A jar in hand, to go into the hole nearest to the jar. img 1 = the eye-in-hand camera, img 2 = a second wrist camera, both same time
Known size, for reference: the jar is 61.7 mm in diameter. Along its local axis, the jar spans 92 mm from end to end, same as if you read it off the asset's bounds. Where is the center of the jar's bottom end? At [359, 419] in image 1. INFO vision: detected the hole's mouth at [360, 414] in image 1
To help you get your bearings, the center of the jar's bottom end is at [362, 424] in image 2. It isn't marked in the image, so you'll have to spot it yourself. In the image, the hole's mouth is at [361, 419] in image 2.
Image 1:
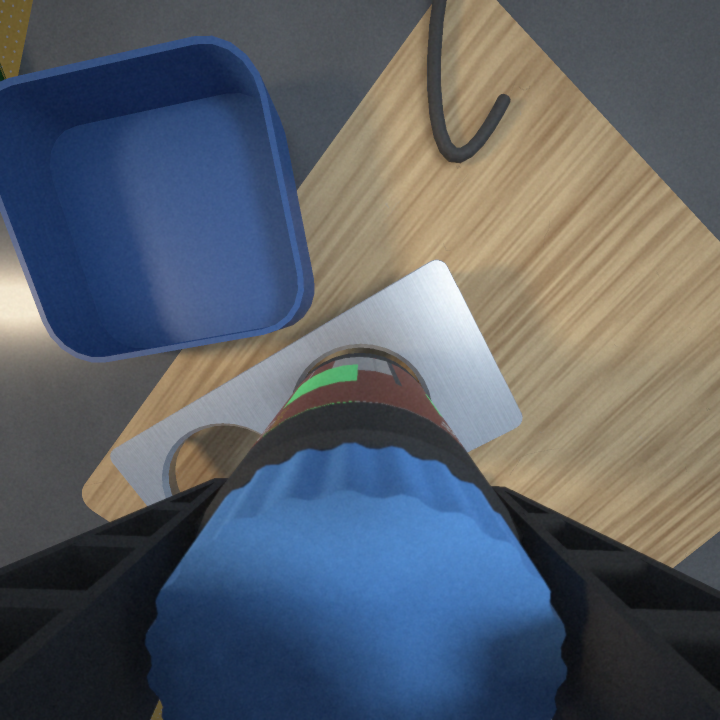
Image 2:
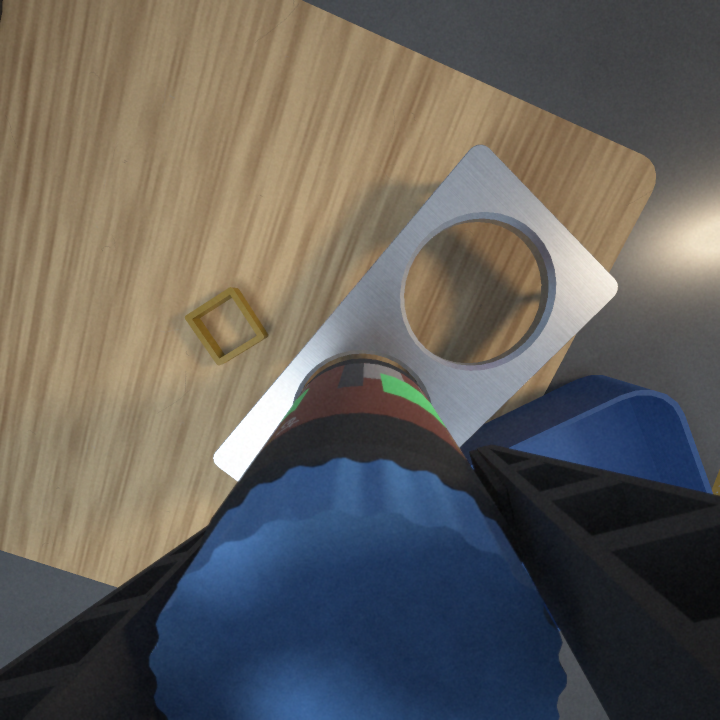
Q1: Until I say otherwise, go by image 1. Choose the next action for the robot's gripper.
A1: It's lined up and straight, so slide it straight in.
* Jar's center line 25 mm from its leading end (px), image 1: [359, 446]
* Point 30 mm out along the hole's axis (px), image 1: [360, 444]
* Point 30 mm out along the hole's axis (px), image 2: [361, 451]
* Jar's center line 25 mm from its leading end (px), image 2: [361, 452]
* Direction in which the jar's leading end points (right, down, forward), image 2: [0.02, -0.19, 0.98]
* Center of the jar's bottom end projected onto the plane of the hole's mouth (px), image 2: [362, 419]
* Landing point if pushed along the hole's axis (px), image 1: [360, 414]
